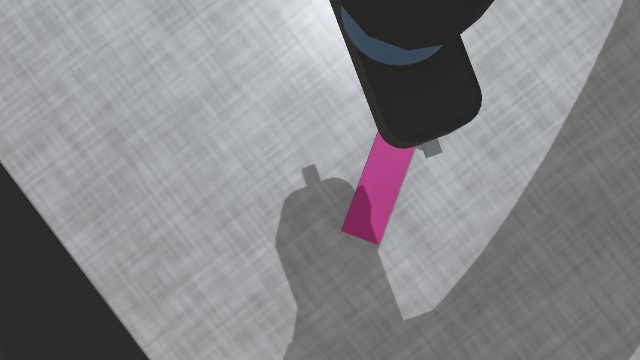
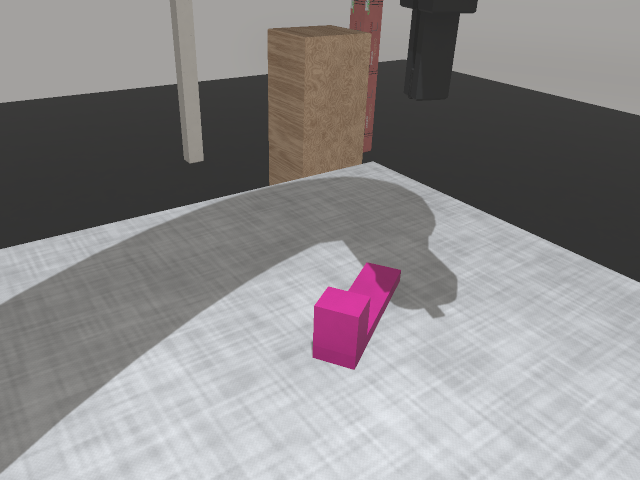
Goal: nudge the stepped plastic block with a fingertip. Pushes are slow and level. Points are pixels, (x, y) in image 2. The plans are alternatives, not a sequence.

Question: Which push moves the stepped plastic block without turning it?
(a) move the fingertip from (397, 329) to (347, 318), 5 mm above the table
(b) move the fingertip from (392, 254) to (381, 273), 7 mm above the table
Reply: (b)

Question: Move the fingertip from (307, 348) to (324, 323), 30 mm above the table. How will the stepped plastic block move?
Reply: It slides along with almost no turn.
